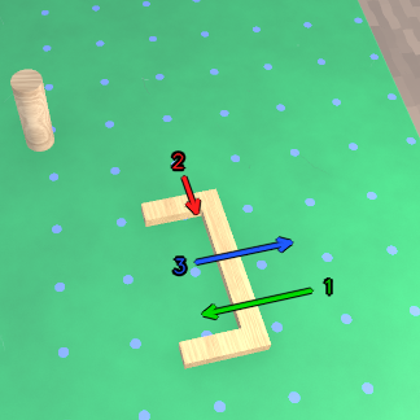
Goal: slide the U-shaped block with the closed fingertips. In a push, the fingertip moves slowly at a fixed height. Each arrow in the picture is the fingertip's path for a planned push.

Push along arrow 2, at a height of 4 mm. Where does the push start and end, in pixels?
From [184, 177] to [196, 212]

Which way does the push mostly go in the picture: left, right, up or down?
down

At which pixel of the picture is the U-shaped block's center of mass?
[214, 269]

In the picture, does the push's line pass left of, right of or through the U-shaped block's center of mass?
Through it

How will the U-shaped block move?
It slides along with almost no turn.
